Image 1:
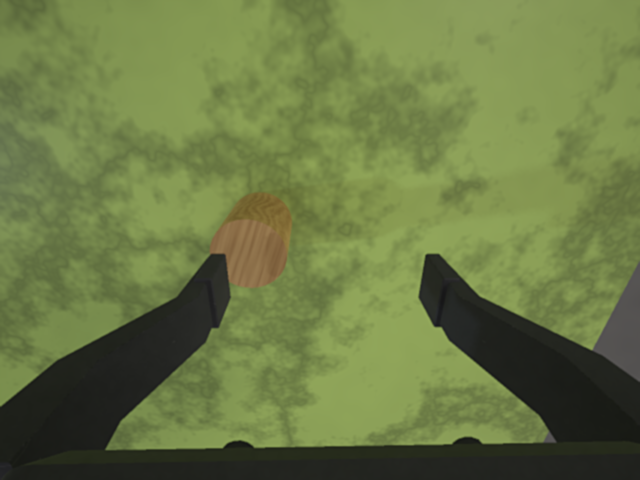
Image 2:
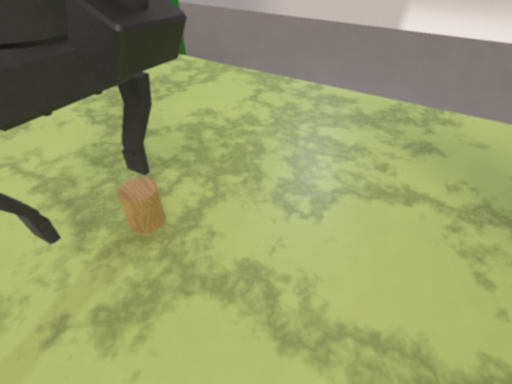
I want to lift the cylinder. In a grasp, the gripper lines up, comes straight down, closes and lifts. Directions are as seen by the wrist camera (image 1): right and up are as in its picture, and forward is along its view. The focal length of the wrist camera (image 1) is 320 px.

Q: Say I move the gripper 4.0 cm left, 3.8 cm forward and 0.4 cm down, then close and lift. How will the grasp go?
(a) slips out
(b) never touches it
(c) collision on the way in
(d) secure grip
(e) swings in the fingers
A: a
